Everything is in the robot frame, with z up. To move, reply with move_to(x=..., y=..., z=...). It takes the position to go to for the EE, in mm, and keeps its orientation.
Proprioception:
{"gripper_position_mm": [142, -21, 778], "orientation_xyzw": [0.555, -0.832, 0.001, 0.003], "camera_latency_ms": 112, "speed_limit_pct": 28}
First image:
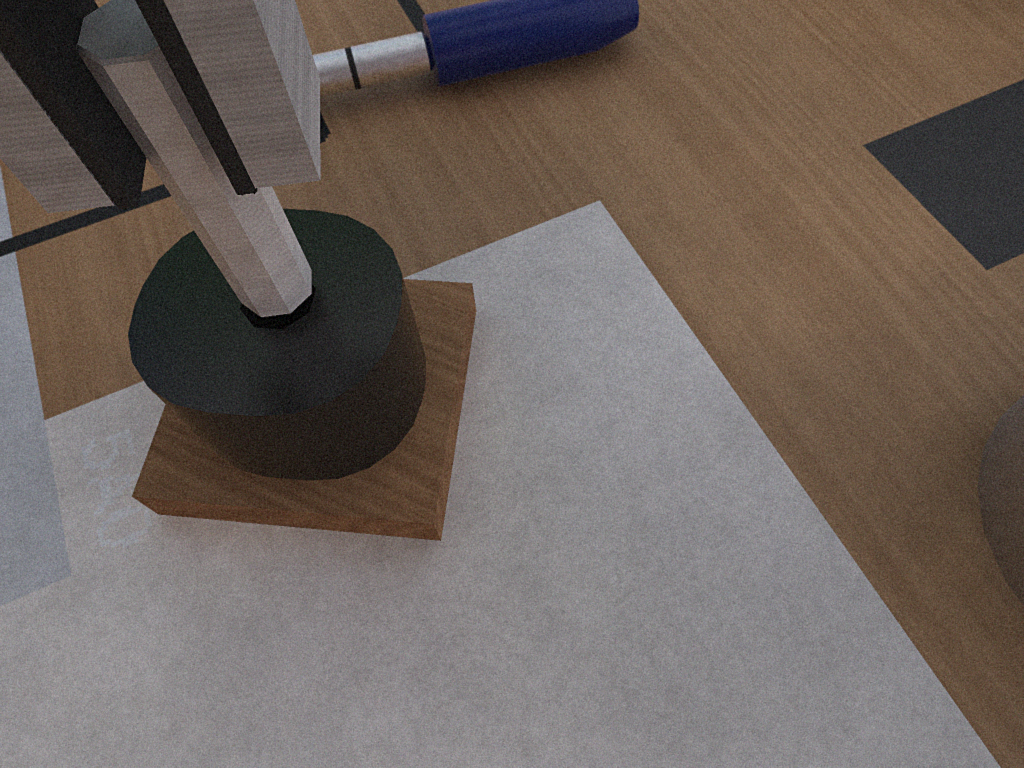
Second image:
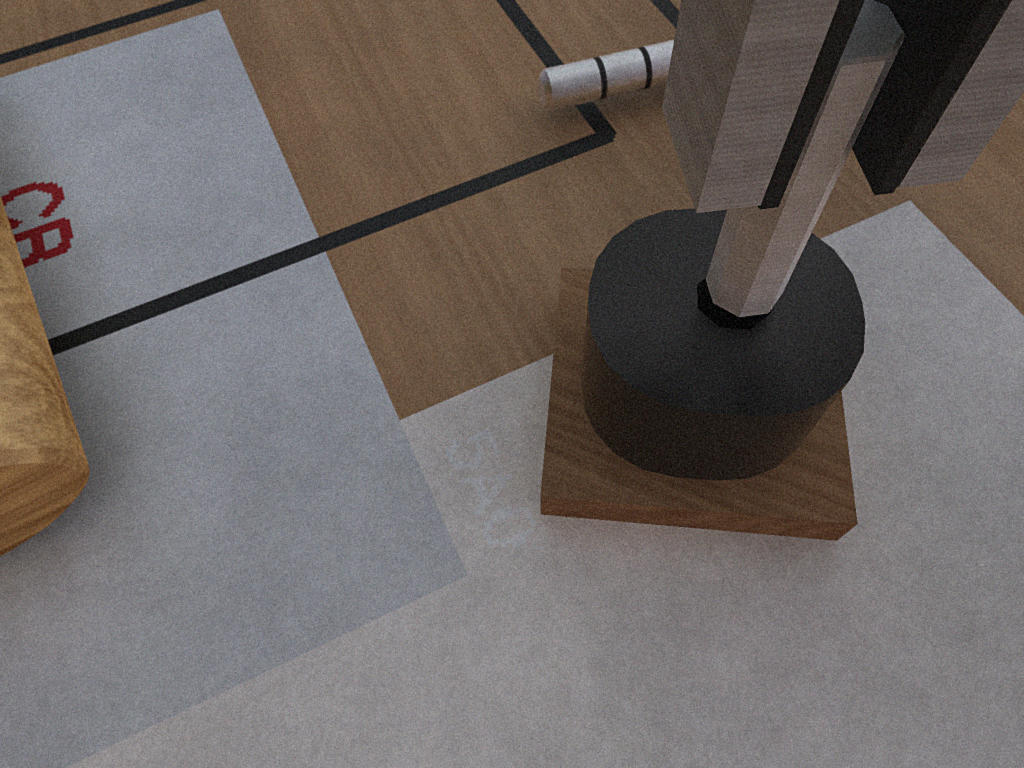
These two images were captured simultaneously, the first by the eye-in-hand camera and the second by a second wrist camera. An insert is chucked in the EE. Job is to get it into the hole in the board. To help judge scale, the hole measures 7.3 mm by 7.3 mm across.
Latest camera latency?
112 ms

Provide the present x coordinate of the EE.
142 mm

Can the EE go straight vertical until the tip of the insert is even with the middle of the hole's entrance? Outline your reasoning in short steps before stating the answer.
Now at [142, -21, 778]
Move by [0, 0, -2]
x: 142 + 0 = 142
y: -21 + 0 = -21
z: 778 - 2 = 776
Answer: move_to(x=142, y=-21, z=776)
